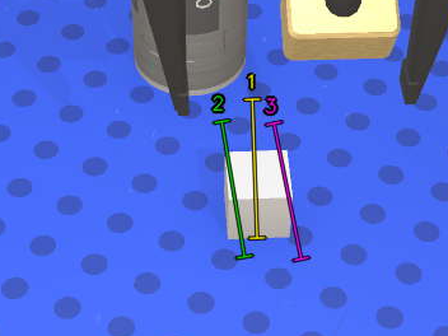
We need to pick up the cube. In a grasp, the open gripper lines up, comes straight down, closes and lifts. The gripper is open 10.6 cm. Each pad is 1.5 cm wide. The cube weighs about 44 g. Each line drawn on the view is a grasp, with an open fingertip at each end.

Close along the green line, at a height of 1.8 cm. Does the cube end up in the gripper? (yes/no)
yes
